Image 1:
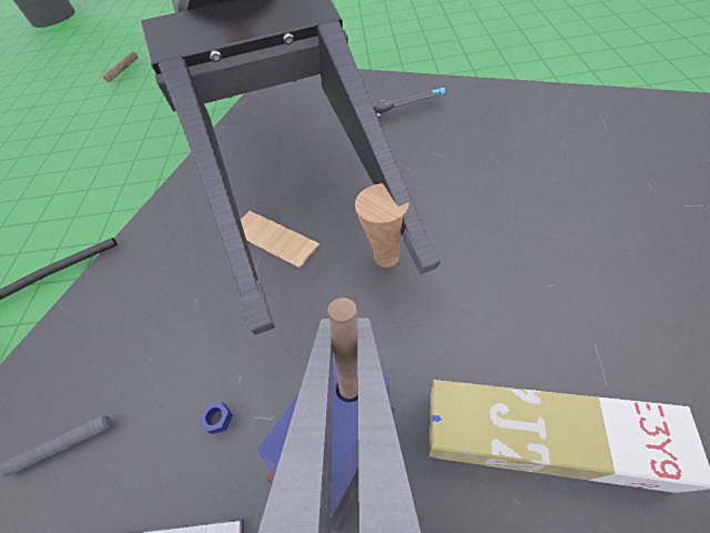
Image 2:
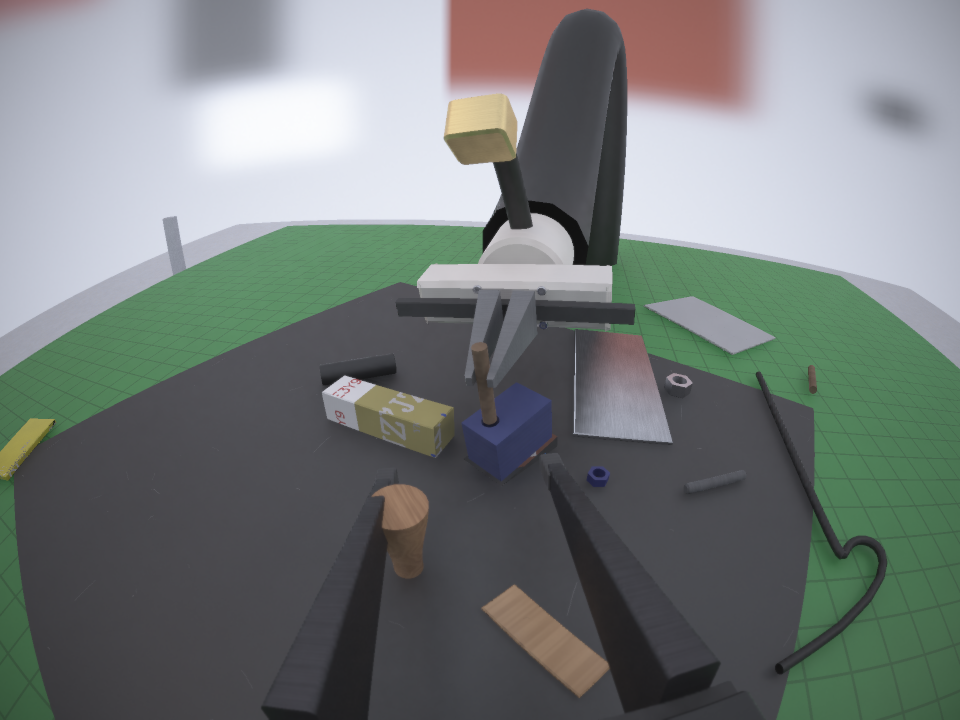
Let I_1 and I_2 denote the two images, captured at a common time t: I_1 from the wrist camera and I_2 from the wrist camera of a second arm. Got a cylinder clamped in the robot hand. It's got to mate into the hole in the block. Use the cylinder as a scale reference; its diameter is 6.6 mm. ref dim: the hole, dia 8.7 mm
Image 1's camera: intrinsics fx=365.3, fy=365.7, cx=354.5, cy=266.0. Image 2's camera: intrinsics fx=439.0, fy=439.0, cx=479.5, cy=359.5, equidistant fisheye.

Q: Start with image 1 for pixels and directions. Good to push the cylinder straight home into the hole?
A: Yes. It's lined up and straight, so guide it straight in.
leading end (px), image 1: [349, 388]
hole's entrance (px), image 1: [349, 388]
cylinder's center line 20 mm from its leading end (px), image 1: [346, 354]
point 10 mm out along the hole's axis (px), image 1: [347, 373]
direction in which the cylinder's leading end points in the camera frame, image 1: [0.03, 0.69, 0.72]
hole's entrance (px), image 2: [490, 420]
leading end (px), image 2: [489, 419]
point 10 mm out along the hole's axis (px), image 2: [487, 404]
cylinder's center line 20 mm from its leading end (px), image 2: [484, 385]
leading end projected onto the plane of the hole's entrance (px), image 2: [490, 420]
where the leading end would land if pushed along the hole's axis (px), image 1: [349, 389]
